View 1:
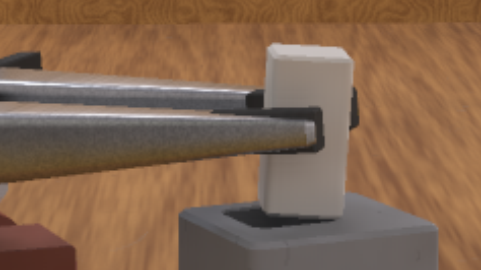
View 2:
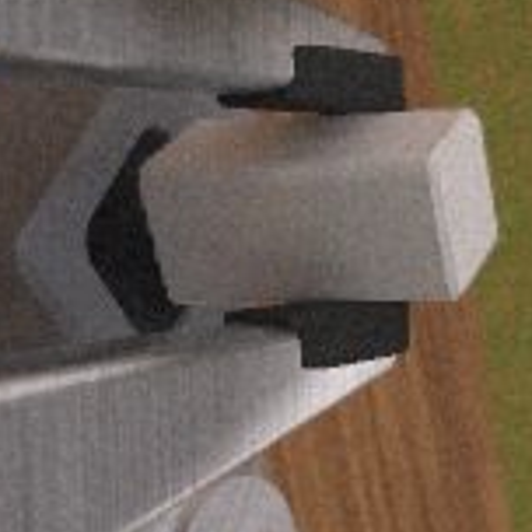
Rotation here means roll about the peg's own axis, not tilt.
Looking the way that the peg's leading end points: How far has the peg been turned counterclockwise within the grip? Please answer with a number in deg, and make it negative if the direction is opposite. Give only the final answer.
23
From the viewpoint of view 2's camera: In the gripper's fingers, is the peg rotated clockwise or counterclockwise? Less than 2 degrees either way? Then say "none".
counterclockwise
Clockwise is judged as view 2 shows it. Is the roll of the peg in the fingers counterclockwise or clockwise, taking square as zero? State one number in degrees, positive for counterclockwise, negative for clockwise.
23
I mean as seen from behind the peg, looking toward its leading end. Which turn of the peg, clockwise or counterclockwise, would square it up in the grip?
clockwise
